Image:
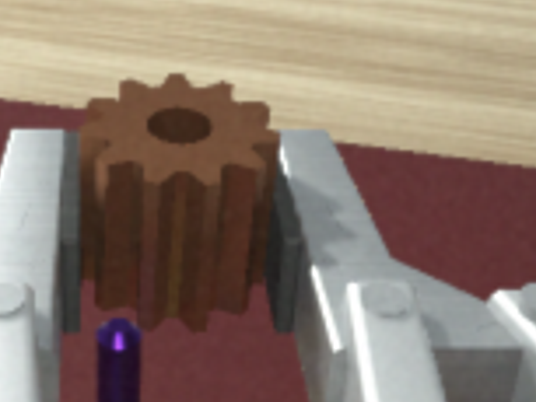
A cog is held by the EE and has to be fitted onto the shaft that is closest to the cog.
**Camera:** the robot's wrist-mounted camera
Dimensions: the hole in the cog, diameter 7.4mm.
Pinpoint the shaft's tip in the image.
(118, 325)

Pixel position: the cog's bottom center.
(169, 268)

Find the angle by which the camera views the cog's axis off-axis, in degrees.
49°

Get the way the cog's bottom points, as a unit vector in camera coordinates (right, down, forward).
[-0.02, 0.84, 0.55]

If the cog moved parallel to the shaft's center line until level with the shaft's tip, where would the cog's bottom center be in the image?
(168, 320)

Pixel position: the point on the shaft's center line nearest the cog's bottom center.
(119, 273)

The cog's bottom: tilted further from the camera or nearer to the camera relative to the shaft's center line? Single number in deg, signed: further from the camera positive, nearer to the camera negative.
6

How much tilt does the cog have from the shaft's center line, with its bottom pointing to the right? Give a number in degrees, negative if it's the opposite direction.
-1

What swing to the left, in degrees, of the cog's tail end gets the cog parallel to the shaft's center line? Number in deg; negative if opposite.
1

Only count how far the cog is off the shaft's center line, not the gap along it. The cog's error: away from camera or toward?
Away from the camera.

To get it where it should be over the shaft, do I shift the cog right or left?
left
